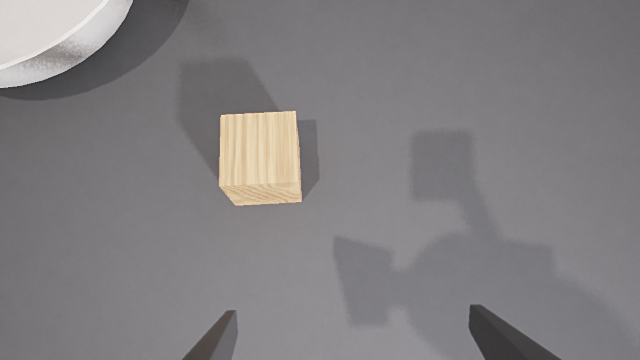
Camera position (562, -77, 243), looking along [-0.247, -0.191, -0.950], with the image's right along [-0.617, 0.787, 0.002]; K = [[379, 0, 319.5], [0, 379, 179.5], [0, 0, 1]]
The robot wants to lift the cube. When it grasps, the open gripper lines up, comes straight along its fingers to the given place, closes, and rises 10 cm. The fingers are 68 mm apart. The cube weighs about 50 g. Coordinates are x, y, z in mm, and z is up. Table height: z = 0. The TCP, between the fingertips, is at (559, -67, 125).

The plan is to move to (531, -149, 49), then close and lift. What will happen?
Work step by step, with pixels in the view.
Open fingertips: (188, 173) and (313, 170)
Their height above the table: 49 mm
Way in: clear.
Between the pads: nothing. They close 3 mm short of it.
Answer: The fingers miss it, and close on air.

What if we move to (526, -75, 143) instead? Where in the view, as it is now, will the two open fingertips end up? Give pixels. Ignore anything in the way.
(281, 202) and (530, 197)

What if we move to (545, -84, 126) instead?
(225, 248) and (447, 243)

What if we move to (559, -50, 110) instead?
(285, 353) and (496, 348)

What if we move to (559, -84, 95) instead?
(219, 288) and (400, 284)

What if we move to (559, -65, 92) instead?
(258, 320) and (440, 316)

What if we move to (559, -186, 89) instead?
(53, 140) and (207, 137)

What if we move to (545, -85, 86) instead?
(245, 260) and (412, 256)
